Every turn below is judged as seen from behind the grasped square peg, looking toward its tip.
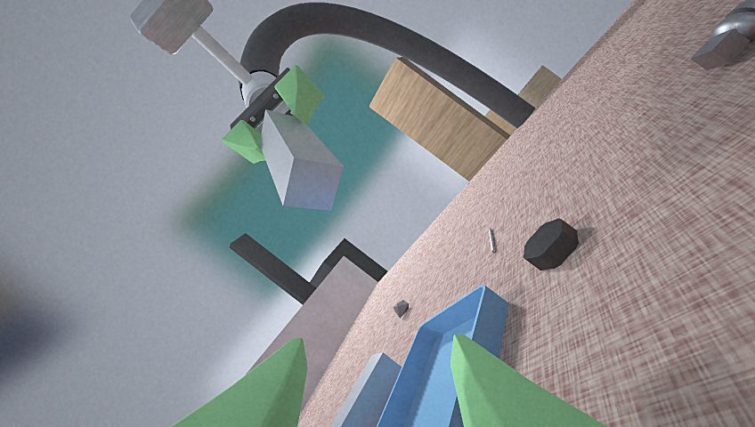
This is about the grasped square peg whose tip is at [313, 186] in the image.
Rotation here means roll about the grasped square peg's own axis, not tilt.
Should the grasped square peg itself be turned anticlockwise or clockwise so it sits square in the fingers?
Anticlockwise

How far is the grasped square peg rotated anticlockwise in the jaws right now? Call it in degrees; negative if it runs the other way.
-31
